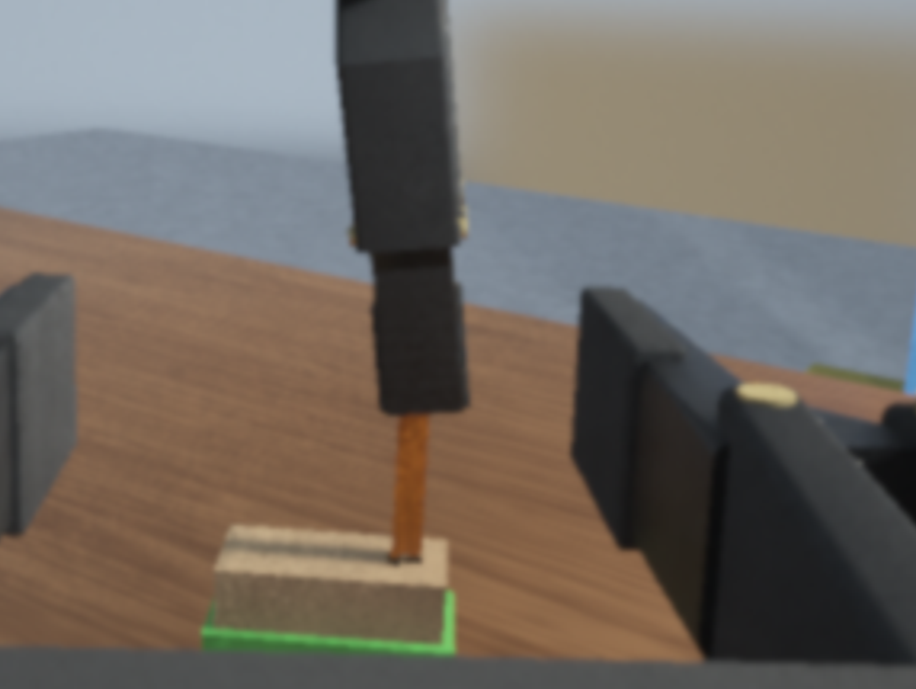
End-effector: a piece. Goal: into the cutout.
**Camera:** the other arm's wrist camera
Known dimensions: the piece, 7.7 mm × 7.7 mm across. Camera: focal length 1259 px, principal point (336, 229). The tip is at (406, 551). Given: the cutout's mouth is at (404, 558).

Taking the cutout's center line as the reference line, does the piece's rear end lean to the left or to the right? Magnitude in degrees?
0.0°
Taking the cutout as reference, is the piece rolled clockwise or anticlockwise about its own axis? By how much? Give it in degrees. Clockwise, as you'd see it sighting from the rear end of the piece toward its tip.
Can't tell exactly from this view: somewhere between 20.0° clockwise and 29.0° anticlockwise. A closer look or another angle would help.
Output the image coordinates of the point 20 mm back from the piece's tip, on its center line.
(410, 477)
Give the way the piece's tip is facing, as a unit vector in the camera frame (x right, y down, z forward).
[-0.04, 0.98, 0.22]
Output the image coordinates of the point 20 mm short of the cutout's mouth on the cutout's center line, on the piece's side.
(408, 484)
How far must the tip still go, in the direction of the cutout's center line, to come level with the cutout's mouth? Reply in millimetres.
1.9 mm
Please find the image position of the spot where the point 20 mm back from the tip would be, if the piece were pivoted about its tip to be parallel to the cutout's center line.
(410, 477)
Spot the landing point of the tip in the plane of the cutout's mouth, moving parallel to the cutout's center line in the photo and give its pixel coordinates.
(406, 558)
